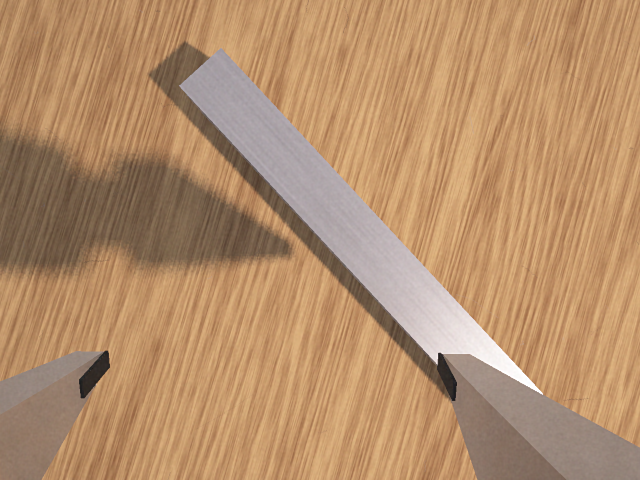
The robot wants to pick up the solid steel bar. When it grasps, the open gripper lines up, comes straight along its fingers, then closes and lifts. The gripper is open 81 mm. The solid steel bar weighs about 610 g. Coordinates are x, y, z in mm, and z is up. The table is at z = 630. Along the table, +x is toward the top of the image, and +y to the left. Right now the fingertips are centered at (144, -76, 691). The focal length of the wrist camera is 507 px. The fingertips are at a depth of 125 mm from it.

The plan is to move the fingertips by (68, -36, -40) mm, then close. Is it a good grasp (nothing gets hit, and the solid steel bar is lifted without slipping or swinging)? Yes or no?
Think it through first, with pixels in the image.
Open fingertips: (271, 126) and (516, 129)
Their height above the table: 22 mm
Way in: a finger hits the solid steel bar at (268, 133).
Answer: No

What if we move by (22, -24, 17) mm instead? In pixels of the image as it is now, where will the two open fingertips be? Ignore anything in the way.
(191, 271) and (565, 274)

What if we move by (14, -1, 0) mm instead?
(112, 300) and (439, 303)

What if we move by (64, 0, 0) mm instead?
(112, 100) and (435, 104)

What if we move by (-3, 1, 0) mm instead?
(106, 369) and (434, 371)

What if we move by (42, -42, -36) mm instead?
(289, 202) and (540, 204)

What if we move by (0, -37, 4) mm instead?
(258, 361) and (594, 363)
